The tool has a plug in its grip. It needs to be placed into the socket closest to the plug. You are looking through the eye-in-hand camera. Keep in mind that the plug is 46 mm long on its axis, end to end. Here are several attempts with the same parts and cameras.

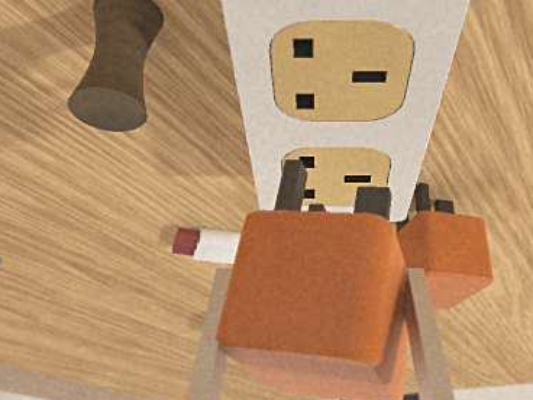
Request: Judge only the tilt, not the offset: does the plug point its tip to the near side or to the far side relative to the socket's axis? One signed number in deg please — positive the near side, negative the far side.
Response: -1
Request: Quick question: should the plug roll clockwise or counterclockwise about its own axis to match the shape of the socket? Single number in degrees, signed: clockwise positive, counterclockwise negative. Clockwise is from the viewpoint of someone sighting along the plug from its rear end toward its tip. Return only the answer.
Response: 14
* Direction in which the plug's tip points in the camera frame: [0.16, -0.85, 0.50]

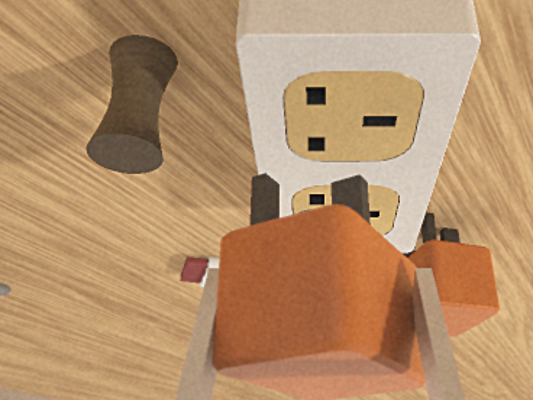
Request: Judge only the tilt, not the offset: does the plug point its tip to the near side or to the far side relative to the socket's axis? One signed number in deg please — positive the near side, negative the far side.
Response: 0
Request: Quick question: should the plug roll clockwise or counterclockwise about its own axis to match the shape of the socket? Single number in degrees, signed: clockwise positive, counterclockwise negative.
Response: 28
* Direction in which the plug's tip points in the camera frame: [-0.02, -0.85, 0.52]

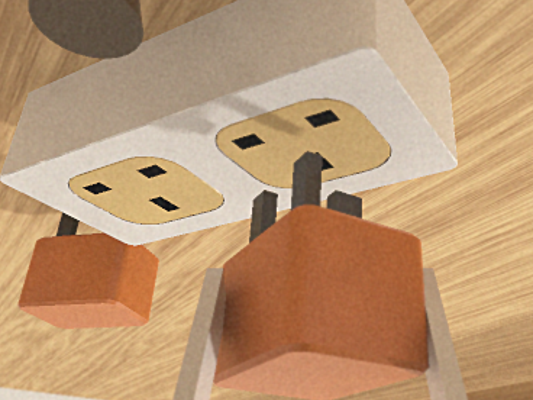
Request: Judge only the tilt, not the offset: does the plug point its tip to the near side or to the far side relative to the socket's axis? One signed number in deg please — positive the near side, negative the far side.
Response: 0
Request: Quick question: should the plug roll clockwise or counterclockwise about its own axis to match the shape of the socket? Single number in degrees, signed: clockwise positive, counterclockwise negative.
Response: 29
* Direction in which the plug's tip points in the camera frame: [0.03, -0.86, 0.52]

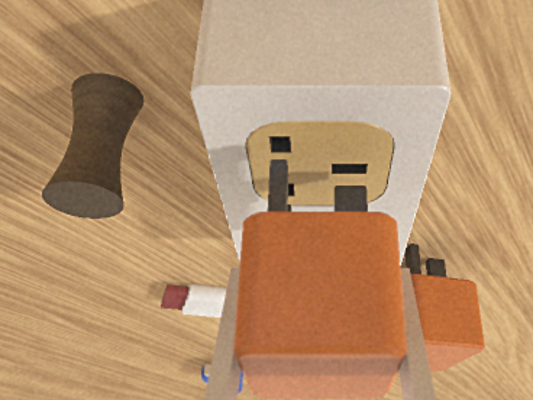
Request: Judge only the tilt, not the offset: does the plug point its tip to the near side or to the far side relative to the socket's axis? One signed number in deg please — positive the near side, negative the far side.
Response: 0
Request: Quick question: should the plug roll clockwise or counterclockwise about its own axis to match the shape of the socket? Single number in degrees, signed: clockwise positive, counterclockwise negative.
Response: 0
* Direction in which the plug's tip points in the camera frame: [0.00, -0.85, 0.53]

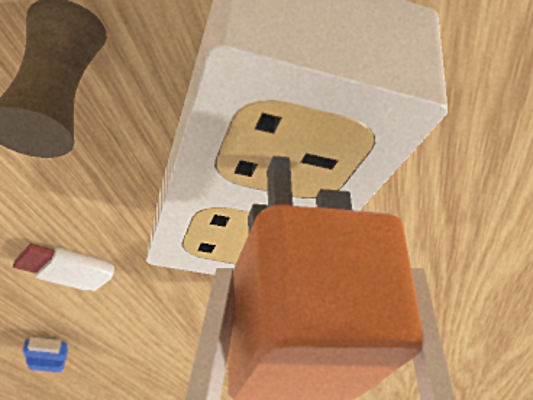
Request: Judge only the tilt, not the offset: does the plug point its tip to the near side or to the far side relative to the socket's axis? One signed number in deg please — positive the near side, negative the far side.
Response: -1
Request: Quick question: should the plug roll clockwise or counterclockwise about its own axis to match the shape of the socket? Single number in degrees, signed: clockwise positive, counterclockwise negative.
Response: 3
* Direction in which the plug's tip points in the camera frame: [-0.08, -0.83, 0.55]

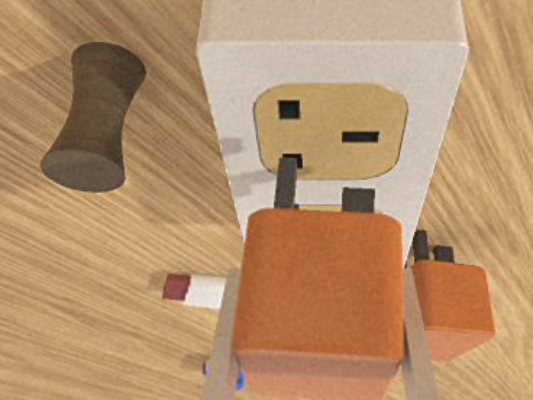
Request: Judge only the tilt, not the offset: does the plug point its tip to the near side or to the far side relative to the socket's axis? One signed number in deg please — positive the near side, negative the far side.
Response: 0
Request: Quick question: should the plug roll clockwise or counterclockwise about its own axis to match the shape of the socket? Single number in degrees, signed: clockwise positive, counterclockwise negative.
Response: 0
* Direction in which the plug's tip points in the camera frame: [0.06, -0.84, 0.54]

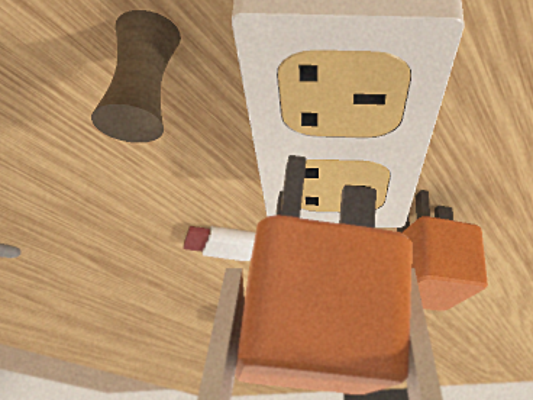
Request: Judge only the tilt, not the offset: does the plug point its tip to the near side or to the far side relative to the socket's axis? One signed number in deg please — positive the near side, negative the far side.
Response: 5
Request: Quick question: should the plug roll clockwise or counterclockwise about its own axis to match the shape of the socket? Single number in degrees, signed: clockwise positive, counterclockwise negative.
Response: -9
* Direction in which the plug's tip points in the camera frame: [0.09, -0.90, 0.42]

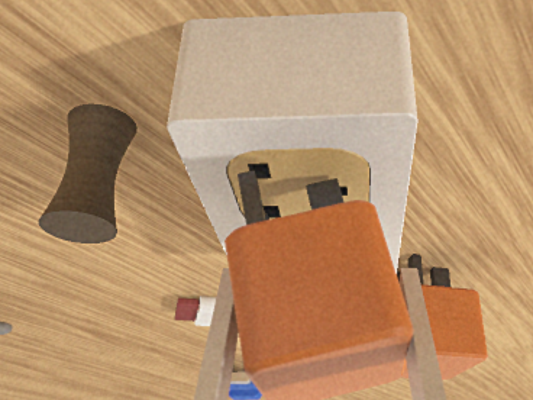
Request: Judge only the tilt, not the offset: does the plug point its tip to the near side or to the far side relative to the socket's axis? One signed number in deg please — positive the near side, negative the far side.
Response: -1
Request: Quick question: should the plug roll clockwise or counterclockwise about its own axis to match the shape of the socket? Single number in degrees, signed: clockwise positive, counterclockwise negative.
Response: 1
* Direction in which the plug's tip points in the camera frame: [-0.22, -0.82, 0.52]
